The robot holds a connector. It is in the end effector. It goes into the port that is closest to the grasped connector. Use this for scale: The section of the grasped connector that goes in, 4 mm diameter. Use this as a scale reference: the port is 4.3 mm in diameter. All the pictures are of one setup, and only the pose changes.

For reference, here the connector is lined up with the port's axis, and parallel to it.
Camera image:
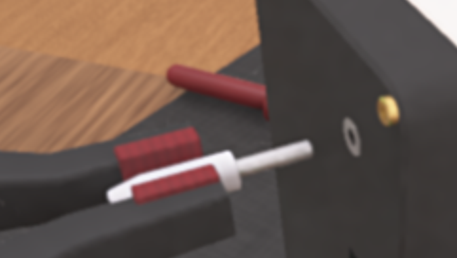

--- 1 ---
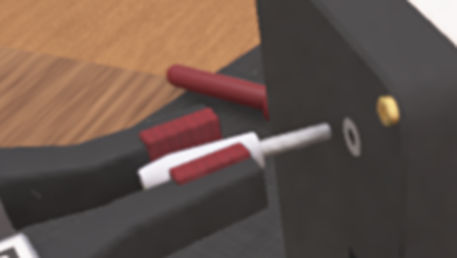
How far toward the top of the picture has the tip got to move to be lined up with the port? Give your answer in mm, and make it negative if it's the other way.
-3
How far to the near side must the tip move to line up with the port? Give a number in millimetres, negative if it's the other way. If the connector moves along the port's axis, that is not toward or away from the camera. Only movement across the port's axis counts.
7
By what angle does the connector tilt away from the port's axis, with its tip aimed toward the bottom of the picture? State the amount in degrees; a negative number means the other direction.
0
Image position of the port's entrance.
[351, 137]
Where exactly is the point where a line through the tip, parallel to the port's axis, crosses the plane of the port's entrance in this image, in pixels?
[339, 128]

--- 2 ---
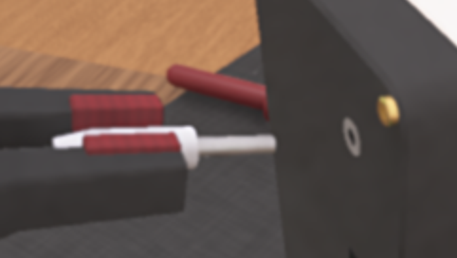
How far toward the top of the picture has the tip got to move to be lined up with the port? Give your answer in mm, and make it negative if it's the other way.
-3
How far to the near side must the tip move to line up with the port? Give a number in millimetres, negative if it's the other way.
-2
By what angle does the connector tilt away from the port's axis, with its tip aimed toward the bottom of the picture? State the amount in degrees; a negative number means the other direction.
12
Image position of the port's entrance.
[351, 137]
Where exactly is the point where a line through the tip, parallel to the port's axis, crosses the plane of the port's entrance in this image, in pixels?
[351, 123]

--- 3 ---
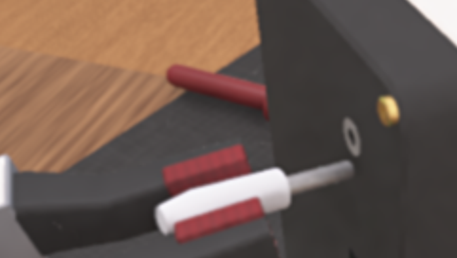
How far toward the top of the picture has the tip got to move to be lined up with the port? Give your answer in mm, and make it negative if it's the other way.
7
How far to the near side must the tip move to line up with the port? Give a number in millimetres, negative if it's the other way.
-4
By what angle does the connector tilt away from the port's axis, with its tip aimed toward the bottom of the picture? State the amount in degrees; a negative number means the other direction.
1
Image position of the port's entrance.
[351, 137]
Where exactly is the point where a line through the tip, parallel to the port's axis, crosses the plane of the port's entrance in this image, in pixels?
[366, 164]

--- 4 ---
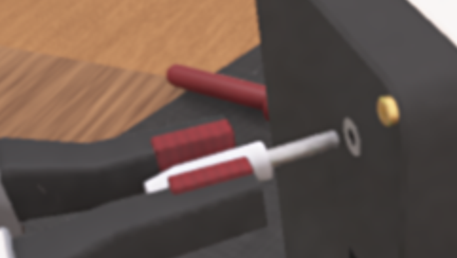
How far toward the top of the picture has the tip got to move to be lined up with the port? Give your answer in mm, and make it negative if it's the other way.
-1
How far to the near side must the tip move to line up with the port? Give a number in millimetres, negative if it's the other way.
3
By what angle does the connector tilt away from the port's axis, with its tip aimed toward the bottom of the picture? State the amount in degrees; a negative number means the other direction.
-1
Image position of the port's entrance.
[351, 137]
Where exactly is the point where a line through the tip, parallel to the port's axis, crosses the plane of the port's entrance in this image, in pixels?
[346, 135]

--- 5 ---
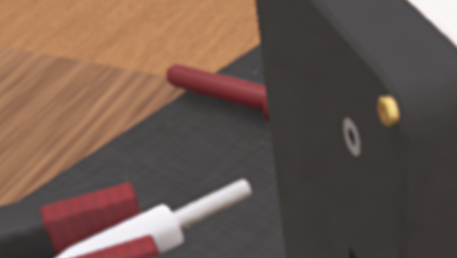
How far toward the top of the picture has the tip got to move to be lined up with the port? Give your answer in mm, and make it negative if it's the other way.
4
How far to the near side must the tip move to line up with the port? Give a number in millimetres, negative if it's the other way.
-6
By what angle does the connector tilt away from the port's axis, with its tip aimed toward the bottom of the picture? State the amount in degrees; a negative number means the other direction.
-9
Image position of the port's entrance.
[351, 137]
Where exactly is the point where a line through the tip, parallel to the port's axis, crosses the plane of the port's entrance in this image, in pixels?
[366, 152]

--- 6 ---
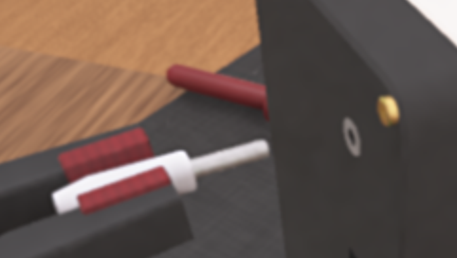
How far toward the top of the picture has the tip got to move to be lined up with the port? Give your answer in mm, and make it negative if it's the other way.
-3
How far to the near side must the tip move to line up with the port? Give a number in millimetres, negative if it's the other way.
-2
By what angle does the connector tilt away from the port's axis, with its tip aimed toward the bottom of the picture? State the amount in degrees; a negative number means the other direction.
-1
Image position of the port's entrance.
[351, 137]
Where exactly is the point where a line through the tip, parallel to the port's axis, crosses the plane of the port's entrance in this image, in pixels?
[351, 124]

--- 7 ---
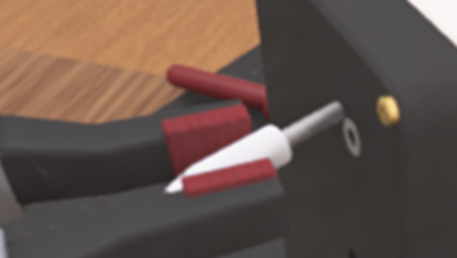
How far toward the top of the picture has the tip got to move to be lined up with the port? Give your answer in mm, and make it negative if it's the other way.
-7
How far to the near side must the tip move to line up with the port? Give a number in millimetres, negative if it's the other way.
-4
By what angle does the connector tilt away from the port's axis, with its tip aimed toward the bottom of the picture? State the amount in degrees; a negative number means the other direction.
-12
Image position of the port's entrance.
[351, 137]
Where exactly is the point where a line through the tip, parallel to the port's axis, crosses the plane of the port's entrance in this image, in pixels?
[350, 107]
